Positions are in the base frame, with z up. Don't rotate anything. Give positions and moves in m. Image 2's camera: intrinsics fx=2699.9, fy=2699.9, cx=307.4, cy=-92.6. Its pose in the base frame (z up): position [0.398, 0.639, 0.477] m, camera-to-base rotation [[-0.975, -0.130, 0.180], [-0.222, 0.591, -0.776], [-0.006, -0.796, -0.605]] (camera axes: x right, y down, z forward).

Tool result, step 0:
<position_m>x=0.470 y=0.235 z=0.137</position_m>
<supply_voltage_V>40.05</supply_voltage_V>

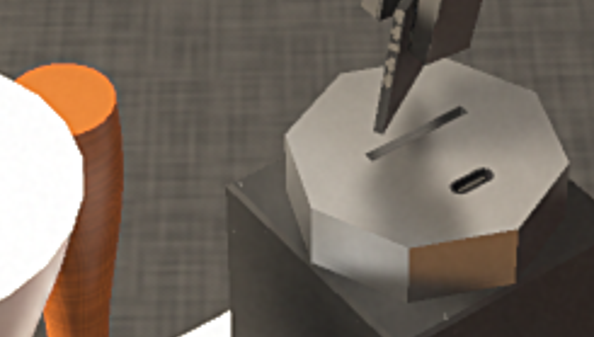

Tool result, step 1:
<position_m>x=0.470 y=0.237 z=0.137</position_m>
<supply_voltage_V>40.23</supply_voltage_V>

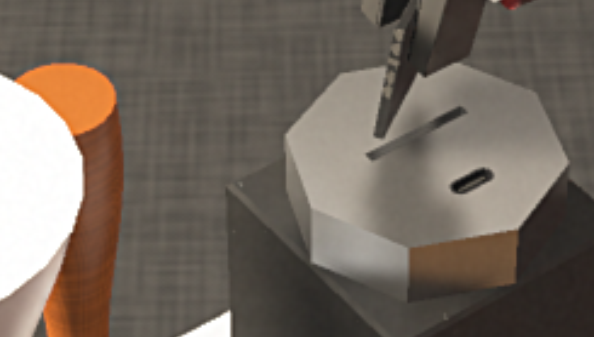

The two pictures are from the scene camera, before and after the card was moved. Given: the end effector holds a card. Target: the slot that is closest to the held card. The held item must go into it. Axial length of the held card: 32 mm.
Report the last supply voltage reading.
40.23 V
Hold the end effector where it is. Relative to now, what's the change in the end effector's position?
x=0.000 y=0.000 z=0.000
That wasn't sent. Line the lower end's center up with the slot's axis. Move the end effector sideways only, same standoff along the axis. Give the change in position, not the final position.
x=-0.004 y=0.004 z=0.000
